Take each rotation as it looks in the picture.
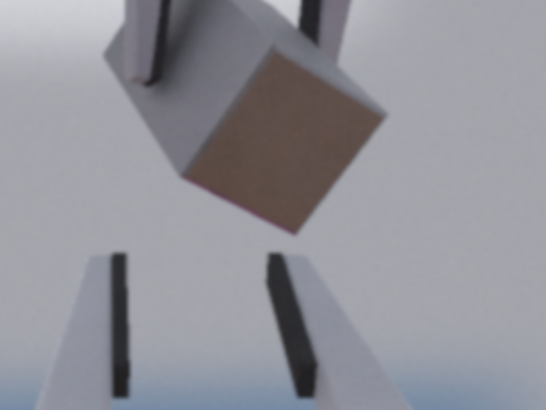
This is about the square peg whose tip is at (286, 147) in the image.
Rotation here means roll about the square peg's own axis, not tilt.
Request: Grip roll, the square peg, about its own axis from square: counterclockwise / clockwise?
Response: Clockwise
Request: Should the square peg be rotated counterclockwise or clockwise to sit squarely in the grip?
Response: Counterclockwise
